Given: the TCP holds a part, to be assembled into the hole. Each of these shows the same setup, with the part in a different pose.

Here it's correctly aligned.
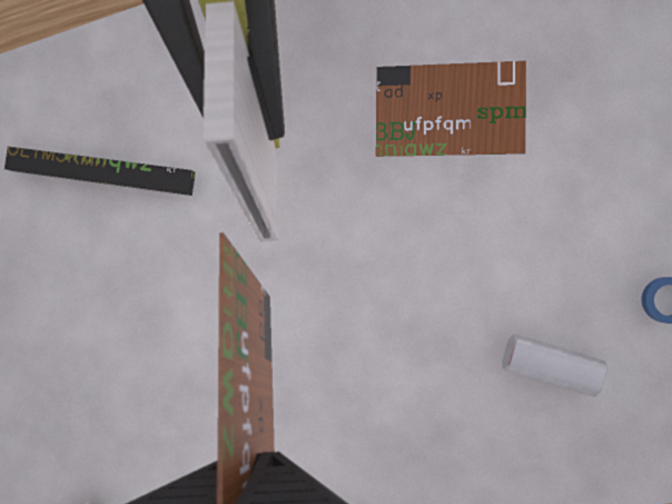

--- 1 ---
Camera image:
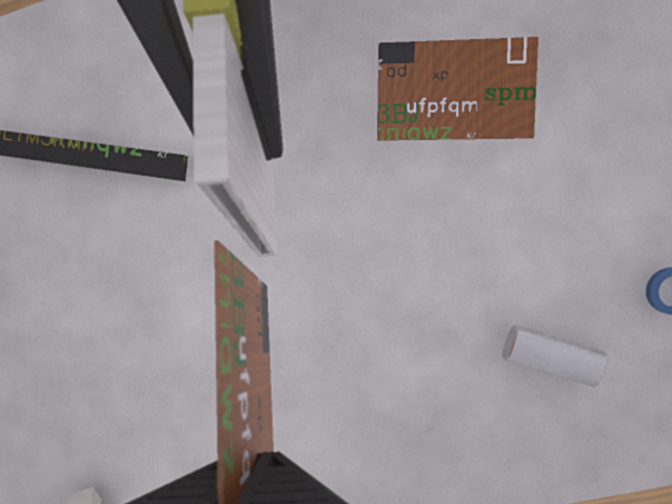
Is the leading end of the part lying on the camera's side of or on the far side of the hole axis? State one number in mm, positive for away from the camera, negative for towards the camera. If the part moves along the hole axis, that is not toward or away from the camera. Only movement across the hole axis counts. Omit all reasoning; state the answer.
-0.4
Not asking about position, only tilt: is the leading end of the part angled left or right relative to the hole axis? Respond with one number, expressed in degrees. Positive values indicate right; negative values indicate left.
0
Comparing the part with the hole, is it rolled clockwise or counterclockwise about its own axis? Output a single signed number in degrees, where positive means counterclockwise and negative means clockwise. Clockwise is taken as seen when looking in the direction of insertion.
0
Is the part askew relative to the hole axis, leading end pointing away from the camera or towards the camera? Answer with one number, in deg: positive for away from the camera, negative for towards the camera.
-1

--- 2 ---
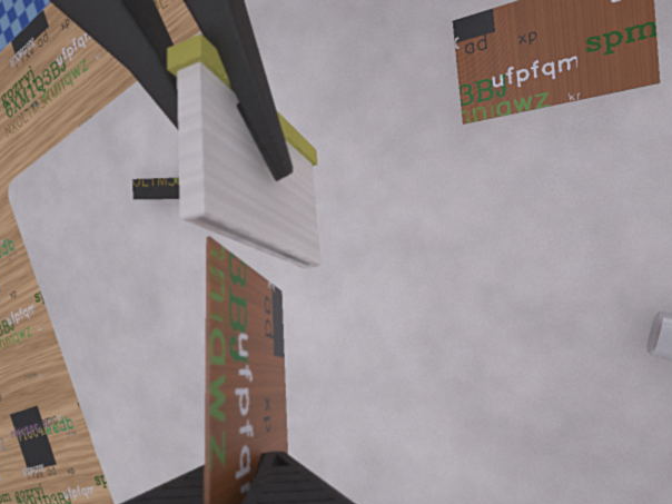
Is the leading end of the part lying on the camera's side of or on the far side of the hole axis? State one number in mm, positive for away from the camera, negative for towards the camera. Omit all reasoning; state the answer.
-5.5
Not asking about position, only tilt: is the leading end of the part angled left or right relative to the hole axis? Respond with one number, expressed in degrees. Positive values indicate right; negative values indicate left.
2
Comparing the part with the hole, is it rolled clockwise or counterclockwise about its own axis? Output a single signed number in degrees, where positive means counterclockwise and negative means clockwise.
-14
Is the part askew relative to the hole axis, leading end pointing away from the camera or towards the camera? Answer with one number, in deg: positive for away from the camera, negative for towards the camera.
1
